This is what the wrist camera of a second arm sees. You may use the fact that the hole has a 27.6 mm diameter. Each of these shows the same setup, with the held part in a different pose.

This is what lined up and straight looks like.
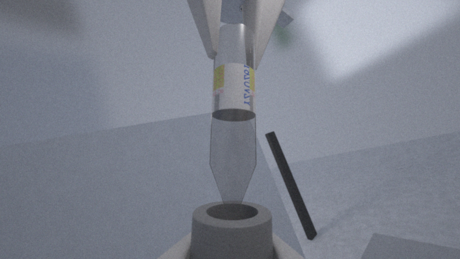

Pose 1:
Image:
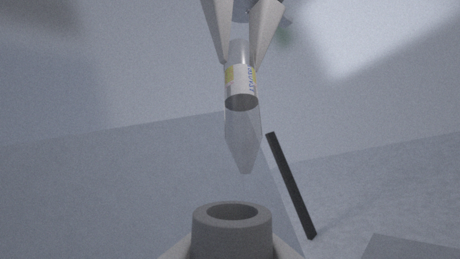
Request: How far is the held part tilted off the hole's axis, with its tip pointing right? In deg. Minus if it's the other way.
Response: 3
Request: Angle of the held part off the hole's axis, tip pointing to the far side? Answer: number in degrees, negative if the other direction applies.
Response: -9
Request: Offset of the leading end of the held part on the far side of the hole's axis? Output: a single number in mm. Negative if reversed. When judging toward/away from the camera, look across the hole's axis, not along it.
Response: 14.7
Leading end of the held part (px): x=245, y=173
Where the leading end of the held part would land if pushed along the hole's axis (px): x=245, y=203
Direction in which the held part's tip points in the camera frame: [0.04, 0.94, -0.35]

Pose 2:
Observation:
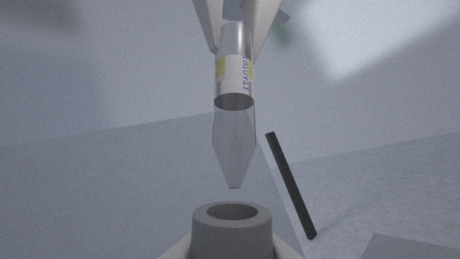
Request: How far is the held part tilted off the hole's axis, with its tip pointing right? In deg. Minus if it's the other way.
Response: 1
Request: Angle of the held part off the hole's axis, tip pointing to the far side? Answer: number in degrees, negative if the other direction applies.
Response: -4
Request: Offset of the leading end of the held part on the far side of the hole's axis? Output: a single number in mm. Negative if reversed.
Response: 2.2
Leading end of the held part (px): x=234, y=188
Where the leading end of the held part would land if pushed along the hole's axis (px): x=234, y=209
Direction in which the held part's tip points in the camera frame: [0.01, 0.96, -0.27]

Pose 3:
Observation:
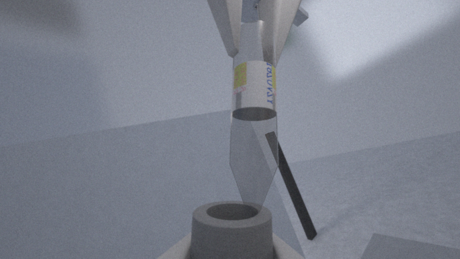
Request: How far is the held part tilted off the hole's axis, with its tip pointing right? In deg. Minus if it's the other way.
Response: -1
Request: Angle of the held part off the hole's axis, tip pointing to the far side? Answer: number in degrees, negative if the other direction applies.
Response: -1
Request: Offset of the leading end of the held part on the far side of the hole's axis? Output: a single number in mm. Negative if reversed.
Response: -2.3
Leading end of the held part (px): x=253, y=212
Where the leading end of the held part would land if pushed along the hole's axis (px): x=253, y=212
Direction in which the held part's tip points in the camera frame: [-0.03, 0.98, -0.20]

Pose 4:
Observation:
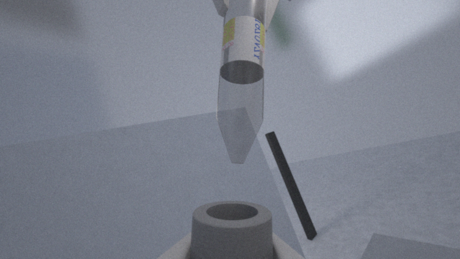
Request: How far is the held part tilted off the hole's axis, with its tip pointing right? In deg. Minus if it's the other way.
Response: -2
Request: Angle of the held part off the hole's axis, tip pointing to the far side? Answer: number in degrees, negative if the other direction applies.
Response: 2
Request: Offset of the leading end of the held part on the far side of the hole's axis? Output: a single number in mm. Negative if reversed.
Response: -3.6
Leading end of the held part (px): x=237, y=163
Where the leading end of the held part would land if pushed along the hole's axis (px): x=237, y=212
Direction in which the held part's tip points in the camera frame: [-0.05, 0.99, -0.16]

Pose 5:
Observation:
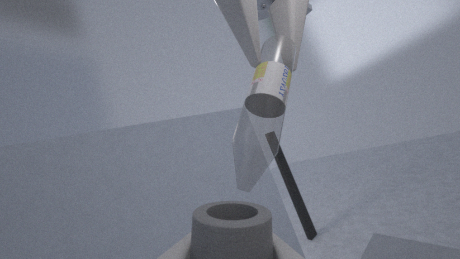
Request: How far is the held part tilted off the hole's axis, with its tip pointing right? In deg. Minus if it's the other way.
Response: -15
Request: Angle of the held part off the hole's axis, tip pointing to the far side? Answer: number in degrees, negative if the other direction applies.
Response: -13
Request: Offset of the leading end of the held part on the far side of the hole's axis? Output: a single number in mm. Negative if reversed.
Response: -5.5
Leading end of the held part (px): x=243, y=190
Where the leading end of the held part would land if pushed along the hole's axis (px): x=243, y=214
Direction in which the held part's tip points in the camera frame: [-0.28, 0.88, -0.39]

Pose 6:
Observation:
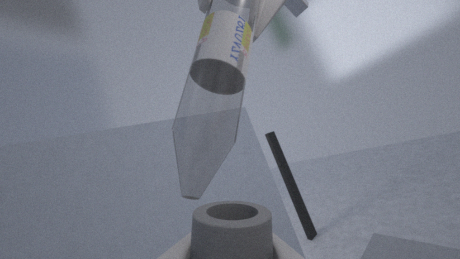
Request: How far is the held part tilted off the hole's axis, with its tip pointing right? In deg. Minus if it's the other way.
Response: -9
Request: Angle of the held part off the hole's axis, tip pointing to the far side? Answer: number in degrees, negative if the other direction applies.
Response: -5
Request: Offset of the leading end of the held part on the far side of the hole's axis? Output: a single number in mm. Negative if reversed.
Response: -24.9
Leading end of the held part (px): x=190, y=197
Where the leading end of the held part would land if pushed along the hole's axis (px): x=188, y=233
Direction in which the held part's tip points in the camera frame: [-0.16, 0.94, -0.28]
